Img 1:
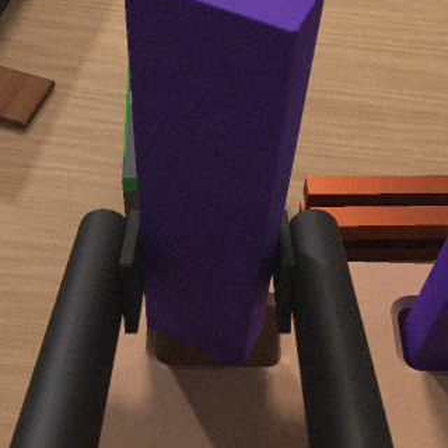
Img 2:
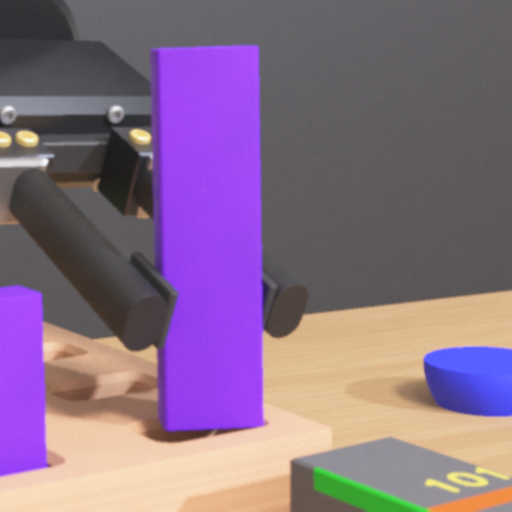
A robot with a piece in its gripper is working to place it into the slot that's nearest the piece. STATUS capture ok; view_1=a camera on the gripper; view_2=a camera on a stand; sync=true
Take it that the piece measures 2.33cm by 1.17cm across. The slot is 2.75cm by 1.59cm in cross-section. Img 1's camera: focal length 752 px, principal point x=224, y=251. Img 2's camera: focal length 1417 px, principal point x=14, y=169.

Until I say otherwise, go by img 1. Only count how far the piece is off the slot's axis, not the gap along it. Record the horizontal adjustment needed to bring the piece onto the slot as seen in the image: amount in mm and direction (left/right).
3.2 mm right
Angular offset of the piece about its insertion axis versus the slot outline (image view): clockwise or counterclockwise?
clockwise
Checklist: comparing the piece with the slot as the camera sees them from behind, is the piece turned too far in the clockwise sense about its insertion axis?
Yes
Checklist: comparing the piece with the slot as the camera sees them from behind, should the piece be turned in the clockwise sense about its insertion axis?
No
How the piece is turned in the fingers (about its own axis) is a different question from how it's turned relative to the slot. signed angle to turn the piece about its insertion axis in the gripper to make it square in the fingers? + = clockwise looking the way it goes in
-24.2°
